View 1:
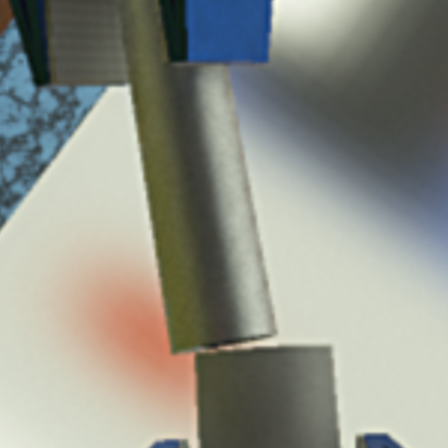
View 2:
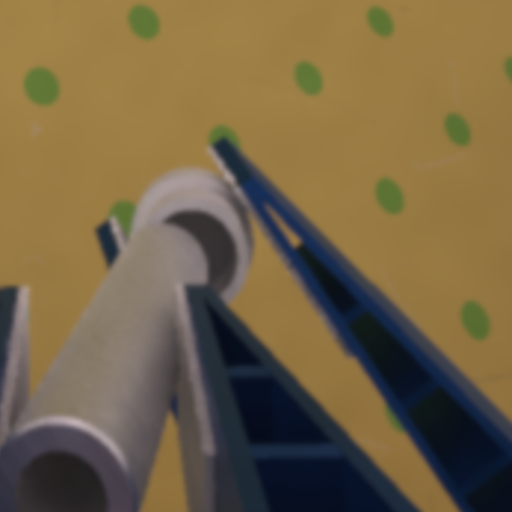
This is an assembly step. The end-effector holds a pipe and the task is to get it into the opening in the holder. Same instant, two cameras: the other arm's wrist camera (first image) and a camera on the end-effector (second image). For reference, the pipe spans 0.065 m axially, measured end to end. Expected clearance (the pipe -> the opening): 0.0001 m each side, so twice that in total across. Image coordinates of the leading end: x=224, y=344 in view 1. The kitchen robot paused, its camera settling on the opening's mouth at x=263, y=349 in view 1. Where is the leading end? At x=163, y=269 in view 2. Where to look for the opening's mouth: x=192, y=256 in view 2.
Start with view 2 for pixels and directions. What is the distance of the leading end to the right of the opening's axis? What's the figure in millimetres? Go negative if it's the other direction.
-4
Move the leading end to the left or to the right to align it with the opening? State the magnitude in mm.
right, 4 mm
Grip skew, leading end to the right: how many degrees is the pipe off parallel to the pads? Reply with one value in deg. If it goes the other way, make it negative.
10
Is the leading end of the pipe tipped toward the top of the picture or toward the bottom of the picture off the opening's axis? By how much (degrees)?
up, 4 degrees
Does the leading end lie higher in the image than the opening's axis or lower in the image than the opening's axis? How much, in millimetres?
lower, 2 mm
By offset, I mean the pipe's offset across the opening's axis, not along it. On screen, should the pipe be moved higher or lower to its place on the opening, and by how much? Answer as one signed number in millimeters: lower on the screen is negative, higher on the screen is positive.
+2 mm
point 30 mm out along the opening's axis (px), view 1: x=245, y=74
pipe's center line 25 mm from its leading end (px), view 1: x=185, y=117
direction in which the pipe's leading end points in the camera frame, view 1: [0.18, 0.92, -0.34]
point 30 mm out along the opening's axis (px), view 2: x=195, y=309
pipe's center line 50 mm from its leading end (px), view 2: x=96, y=420
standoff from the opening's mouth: 1 mm
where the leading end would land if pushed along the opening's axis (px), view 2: x=163, y=268
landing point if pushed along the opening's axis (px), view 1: x=225, y=352
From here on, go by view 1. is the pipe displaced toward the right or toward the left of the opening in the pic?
toward the left
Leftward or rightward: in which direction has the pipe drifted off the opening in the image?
Leftward
